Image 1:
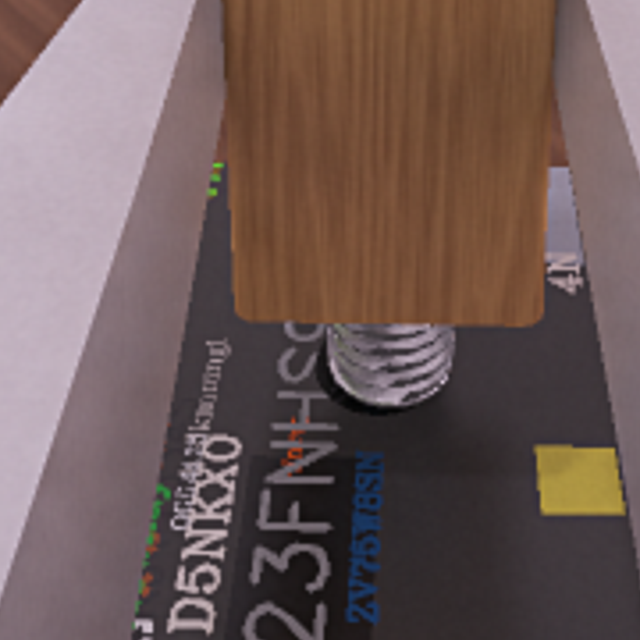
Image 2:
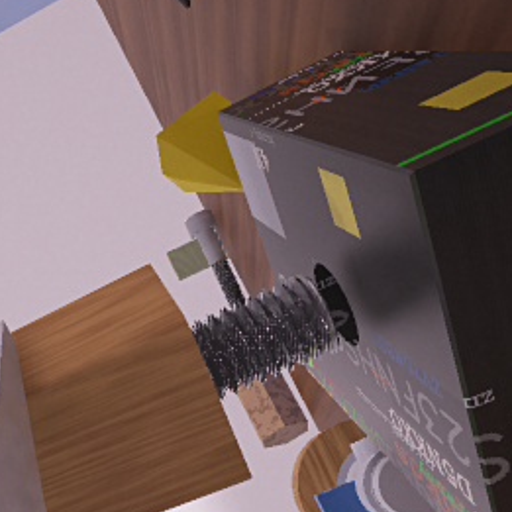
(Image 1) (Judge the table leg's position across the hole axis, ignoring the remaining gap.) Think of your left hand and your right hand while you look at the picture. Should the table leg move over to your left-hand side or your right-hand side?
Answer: It should move over to the left-hand side.
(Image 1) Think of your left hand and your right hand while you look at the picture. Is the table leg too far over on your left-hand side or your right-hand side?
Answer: It's too far over on the right-hand side.
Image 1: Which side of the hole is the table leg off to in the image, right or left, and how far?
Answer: Right, 1.6 mm
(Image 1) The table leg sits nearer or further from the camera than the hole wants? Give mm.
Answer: Nearer, 3.3 mm.
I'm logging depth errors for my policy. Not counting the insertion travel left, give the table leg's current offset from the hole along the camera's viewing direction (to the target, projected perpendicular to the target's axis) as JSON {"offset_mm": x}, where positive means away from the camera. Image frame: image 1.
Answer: {"offset_mm": -3.3}
